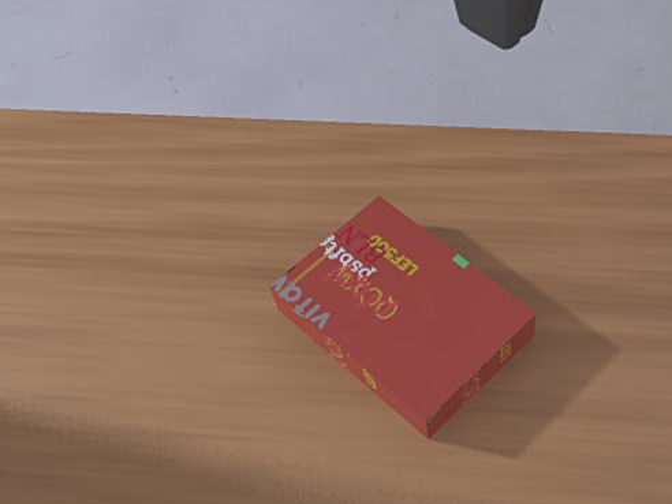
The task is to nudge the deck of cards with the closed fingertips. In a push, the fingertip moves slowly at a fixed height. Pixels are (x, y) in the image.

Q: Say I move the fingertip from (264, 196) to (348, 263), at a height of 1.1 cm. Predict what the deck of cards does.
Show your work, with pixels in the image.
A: In the image, it goes mostly right.
The center of mass is at (402, 311). Projected to the push's height, it's at (401, 307).
The push's line passes through the center of mass.
Pushing right, through the center of mass, slides it with almost no turn.
Answer: It slides along with almost no turn.
